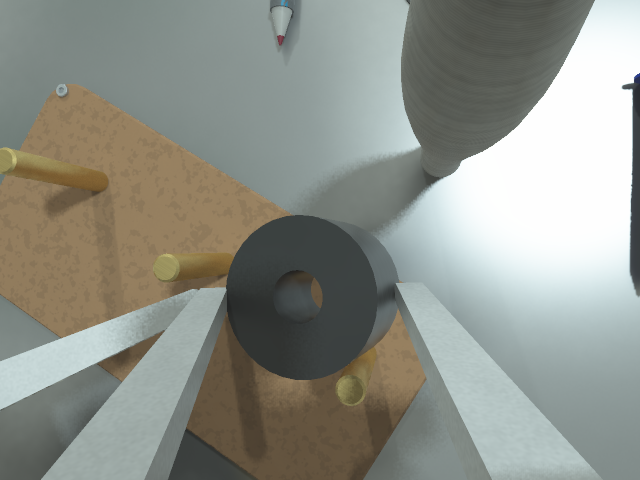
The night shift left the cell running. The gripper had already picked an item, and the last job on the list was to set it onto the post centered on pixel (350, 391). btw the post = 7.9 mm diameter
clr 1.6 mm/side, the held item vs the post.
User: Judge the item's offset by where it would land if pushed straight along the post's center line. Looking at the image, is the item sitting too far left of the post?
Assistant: Yes
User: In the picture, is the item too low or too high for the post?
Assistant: It's too high in the picture.
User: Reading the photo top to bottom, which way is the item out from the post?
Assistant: Toward the top
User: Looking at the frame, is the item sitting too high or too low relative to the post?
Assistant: Too high
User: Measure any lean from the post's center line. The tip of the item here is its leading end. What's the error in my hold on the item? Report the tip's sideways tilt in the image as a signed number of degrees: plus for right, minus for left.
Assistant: 11°
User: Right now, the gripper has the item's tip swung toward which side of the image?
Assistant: Right
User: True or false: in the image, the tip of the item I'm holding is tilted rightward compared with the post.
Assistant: True
